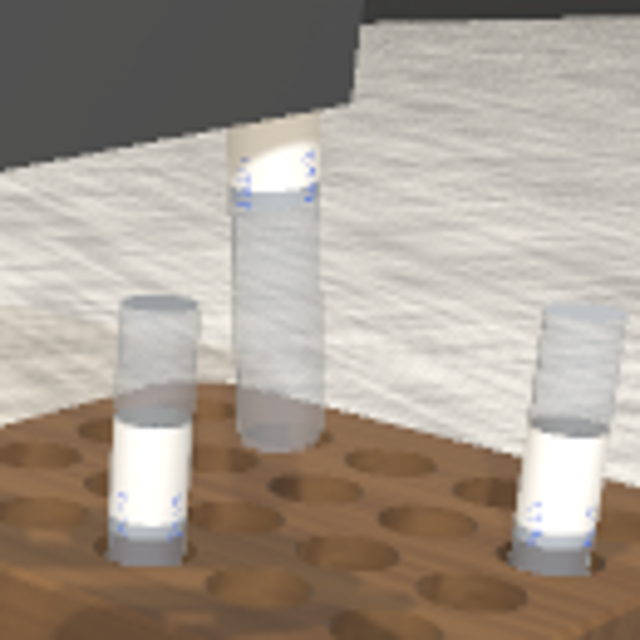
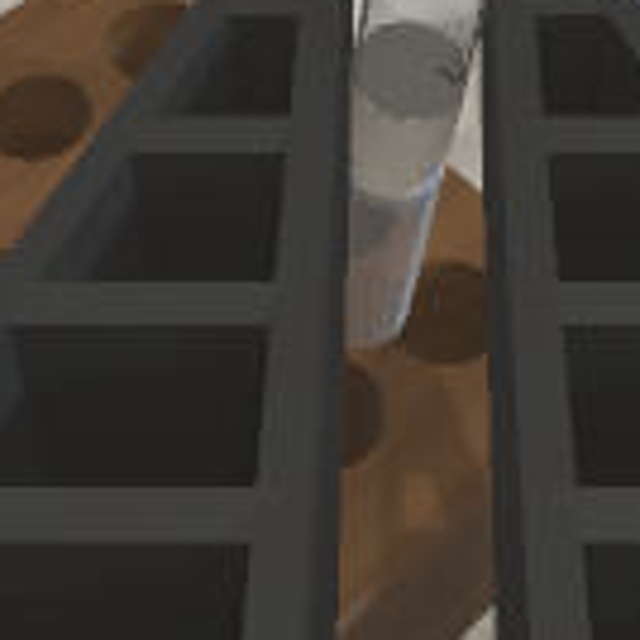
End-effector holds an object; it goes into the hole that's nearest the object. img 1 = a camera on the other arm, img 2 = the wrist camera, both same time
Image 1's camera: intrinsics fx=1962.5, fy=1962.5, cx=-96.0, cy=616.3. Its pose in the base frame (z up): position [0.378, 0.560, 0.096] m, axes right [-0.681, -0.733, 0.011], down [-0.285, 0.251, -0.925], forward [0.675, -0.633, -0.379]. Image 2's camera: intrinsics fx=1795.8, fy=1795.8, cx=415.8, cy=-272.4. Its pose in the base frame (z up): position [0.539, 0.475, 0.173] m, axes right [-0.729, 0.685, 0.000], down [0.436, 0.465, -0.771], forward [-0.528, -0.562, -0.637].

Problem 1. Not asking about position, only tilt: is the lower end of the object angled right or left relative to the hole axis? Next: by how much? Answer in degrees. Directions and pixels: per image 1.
5.6 degrees right

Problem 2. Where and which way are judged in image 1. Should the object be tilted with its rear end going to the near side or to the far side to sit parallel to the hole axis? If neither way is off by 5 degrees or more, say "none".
far side

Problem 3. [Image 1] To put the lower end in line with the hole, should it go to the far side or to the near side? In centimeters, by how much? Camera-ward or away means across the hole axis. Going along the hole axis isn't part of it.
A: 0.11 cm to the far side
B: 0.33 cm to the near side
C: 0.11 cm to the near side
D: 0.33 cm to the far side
D

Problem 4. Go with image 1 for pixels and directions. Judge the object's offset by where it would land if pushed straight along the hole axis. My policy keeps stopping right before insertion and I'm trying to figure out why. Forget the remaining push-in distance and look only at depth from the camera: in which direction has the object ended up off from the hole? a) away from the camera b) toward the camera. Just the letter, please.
b

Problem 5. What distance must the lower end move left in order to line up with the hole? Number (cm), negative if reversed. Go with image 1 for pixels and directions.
0.07

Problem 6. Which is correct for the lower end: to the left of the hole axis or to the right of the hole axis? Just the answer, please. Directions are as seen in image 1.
right
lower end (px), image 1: (279, 437)
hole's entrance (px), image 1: (259, 587)
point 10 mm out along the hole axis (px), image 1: (267, 493)
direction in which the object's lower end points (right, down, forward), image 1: [0.11, 0.87, 0.48]
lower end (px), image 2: (359, 305)
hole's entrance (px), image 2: (324, 413)
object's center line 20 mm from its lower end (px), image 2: (385, 185)
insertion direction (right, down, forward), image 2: [0.00, 0.77, 0.64]
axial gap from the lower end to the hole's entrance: 1.68 cm
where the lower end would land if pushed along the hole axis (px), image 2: (363, 412)
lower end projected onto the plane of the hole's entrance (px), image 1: (265, 600)
